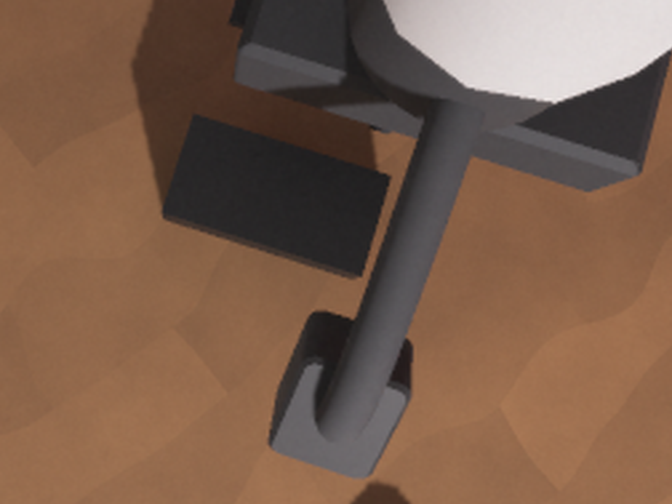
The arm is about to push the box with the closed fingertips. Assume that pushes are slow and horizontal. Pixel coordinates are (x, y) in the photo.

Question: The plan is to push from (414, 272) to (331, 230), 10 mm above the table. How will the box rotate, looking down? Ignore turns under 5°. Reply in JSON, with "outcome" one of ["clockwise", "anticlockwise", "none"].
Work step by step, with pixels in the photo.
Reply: In the photo, it goes mostly left.
The center of mass is at (274, 198).
The push's line passes through the center of mass.
Pushing left, through the center of mass, slides it with almost no turn.
Answer: {"outcome": "none"}
